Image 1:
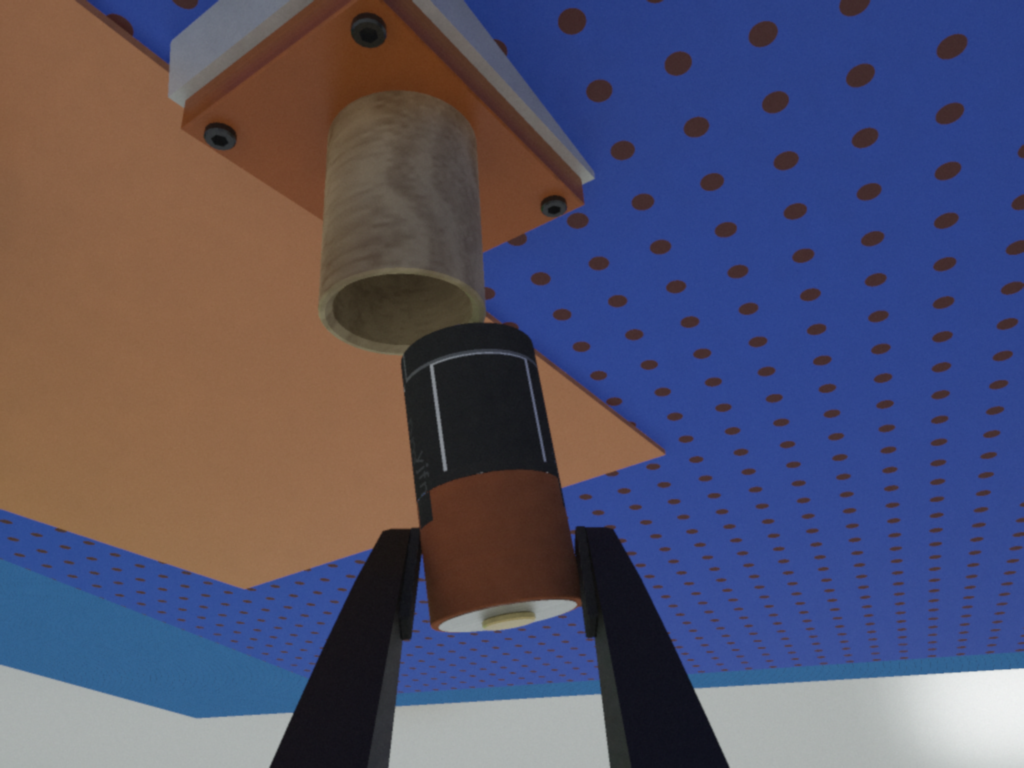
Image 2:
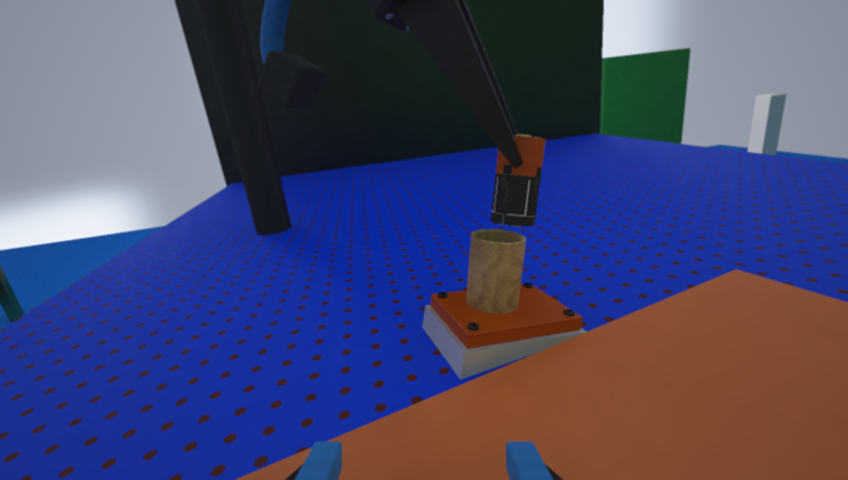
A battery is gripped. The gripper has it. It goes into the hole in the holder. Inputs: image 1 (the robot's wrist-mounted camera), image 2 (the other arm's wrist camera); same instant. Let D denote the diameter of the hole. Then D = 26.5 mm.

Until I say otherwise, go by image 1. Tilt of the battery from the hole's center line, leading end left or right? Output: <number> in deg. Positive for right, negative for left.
-6

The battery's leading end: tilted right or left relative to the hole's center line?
left

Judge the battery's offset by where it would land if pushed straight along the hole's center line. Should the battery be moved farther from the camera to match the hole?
No
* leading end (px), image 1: (467, 355)
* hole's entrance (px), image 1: (403, 317)
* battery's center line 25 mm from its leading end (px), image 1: (486, 476)
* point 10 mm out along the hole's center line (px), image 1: (403, 363)
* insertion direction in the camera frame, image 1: [-0.06, -0.90, 0.44]
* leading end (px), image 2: (512, 223)
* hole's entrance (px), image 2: (498, 235)
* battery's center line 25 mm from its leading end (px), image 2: (517, 181)
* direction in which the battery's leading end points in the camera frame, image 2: [-0.08, 0.98, 0.19]
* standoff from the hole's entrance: 5.4 mm
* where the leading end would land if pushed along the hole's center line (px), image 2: (511, 231)
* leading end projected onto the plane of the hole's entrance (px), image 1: (466, 331)

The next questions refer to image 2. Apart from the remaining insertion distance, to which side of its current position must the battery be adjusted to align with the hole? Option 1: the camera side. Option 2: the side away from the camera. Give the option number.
1

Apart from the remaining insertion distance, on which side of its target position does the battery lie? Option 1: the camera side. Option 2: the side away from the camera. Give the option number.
2
